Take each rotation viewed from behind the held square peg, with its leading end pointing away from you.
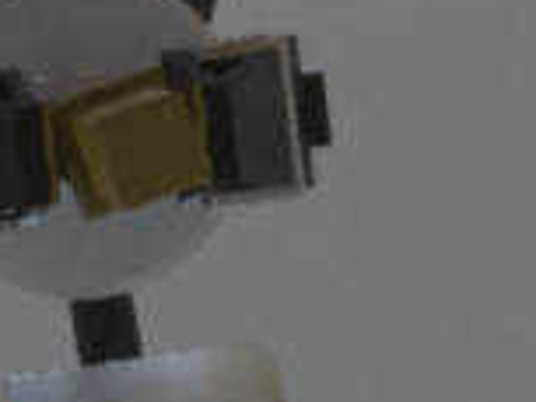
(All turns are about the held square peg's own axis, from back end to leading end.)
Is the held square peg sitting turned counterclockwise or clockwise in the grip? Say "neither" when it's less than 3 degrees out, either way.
Clockwise

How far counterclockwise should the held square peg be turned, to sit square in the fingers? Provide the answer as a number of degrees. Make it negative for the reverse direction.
14.1
